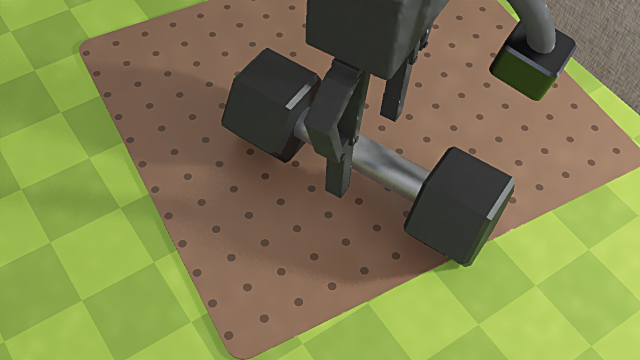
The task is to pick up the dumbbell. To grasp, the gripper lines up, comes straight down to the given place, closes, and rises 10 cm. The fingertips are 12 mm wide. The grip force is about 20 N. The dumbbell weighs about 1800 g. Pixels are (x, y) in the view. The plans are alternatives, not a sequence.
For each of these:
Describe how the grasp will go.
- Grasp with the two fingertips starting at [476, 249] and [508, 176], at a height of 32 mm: A finger hits the dumbbell on the way in.
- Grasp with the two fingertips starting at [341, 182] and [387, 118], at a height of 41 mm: It slips out of the fingers as they lift.
